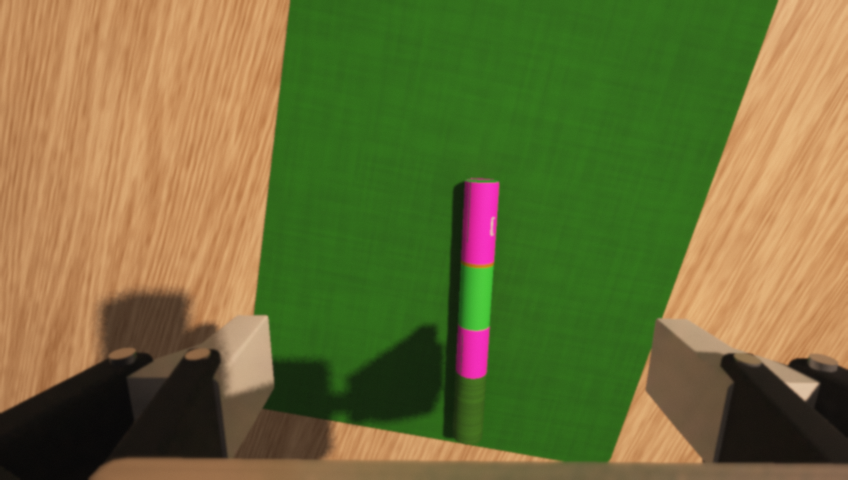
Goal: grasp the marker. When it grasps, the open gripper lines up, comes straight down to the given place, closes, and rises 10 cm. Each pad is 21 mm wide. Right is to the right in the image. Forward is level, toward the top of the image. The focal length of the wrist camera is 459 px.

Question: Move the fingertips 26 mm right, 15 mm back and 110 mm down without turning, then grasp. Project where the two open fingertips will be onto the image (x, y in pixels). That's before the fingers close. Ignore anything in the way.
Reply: (397, 270) and (594, 272)

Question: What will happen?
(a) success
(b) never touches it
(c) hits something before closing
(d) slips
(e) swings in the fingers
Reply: a
